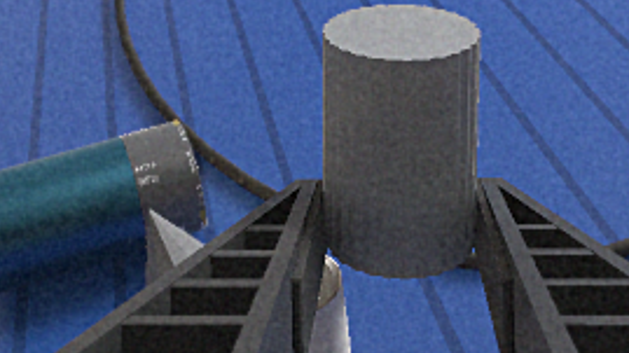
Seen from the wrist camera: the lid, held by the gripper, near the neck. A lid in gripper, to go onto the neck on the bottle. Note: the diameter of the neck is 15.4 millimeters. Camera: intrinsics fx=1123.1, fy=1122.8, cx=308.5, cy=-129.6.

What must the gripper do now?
Swing the lid's rear end 6 degrees left and 5 degrees to the near side, pivoting on its bottom. Move the lid 16.3 mm left and 1.7 mm to the far side. Then push it straight on.
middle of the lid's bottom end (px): [398, 236]
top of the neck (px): [288, 280]
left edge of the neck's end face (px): [235, 286]
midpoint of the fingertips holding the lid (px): [399, 213]
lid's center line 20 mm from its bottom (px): [400, 103]
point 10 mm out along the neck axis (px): [280, 221]
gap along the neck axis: 6.4 mm
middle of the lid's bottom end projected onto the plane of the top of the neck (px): [402, 274]
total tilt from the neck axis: 8 degrees
